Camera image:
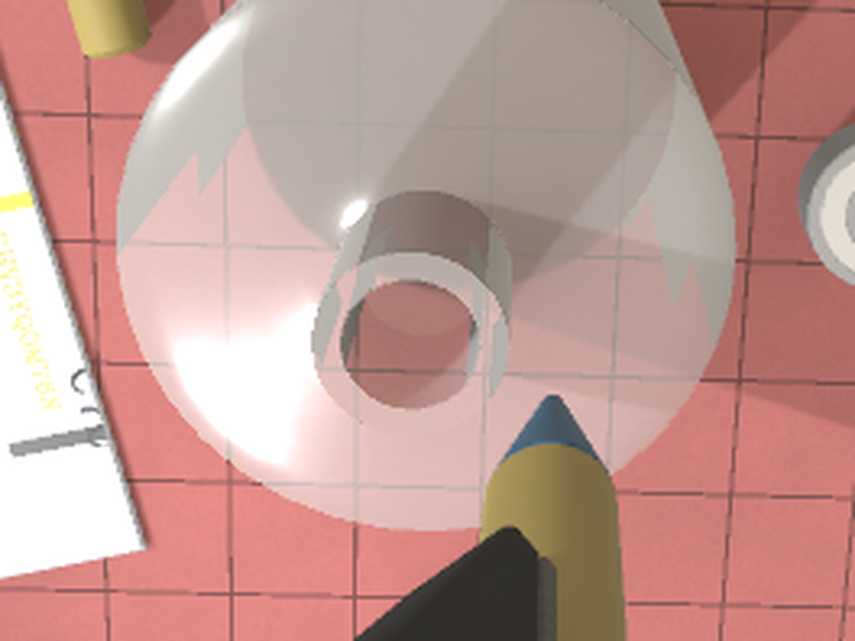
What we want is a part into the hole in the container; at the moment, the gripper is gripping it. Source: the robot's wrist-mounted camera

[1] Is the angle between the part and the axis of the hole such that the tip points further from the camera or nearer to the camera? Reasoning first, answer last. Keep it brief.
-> If it were straight, the part would be seen about 27° from end-on
It's seen about 25° from end-on
Its back end leans 27 - 25 = 2° nearer to the camera, so its tip points further from the camera
Answer: Further
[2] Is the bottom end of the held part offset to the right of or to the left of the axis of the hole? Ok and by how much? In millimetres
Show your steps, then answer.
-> Tip at (552, 404), hole at (410, 345)
Gap along the axis ≈ 8.6 mm
Pushed straight in, it lands at (551, 360)
Its miss has a component of 142.0 px to the right
Scale that way ≈ 11.09 px/mm
Offset = 142.0 / 11.09 = 12.8 mm
Answer: 12.8 mm right
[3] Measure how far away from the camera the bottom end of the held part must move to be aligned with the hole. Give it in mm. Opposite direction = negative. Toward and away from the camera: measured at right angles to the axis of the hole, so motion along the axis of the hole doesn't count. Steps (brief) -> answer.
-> Tip at (552, 404), hole at (410, 345)
Gap along the axis ≈ 8.6 mm
Pushed straight in, it lands at (551, 360)
Its miss has a component of 4.8 px further from the camera
Scale that way ≈ 10.24 px/mm
Offset = 4.8 / 10.24 = 0.5 mm
Answer: -0.5
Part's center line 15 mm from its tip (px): (550, 493)
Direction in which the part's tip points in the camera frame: [0.00, -0.21, 0.98]
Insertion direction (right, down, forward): [-0.02, -0.23, 0.97]
